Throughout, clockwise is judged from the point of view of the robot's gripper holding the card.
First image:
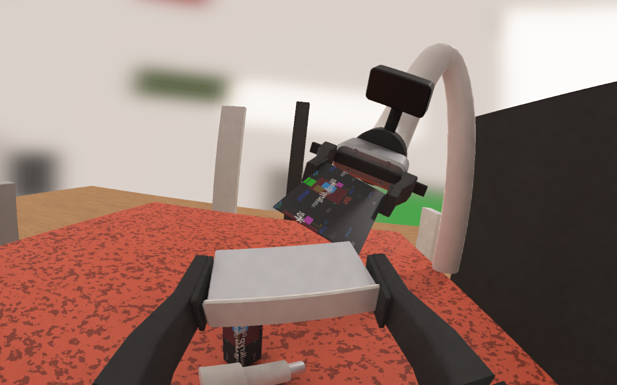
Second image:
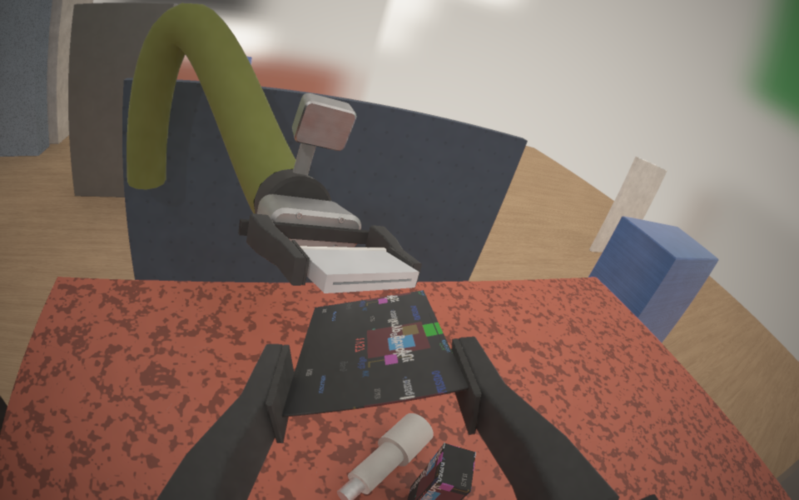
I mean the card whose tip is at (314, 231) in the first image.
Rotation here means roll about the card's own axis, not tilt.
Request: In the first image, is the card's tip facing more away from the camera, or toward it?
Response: Toward

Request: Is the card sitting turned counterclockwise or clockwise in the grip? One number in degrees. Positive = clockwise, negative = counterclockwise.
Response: -8

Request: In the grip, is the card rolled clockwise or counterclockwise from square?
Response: Counterclockwise
